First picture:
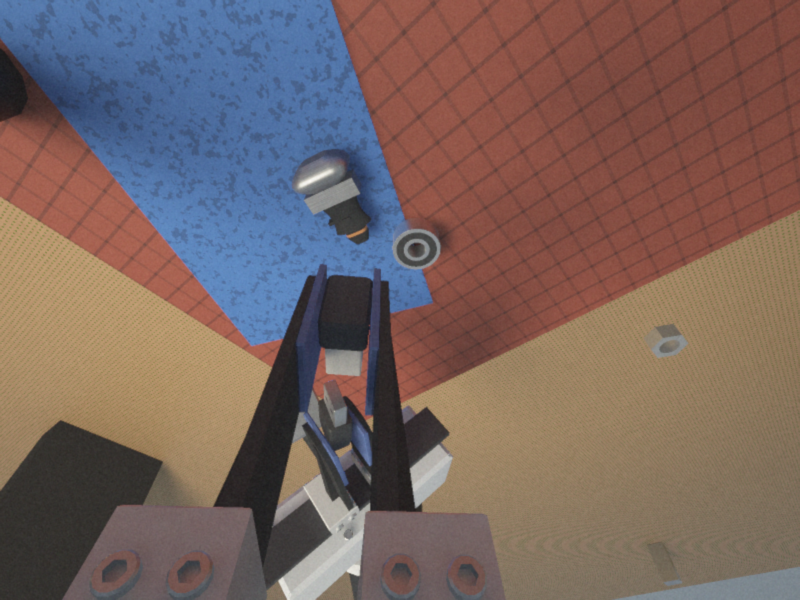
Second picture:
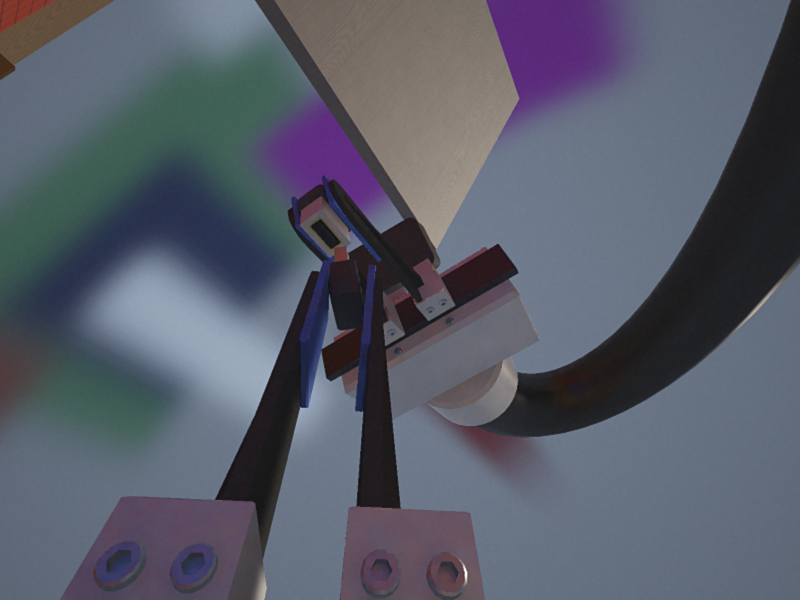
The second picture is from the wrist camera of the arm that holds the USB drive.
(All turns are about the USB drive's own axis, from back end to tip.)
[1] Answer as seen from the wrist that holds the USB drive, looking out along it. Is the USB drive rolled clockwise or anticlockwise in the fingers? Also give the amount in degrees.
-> Anticlockwise, 12.8 degrees

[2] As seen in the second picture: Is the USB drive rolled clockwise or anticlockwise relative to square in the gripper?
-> Anticlockwise

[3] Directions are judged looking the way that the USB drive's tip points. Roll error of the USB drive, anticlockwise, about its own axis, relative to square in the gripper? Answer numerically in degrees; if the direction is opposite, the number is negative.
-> 12.8

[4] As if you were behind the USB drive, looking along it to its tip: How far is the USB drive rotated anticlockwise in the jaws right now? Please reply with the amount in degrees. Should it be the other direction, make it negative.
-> 12.8
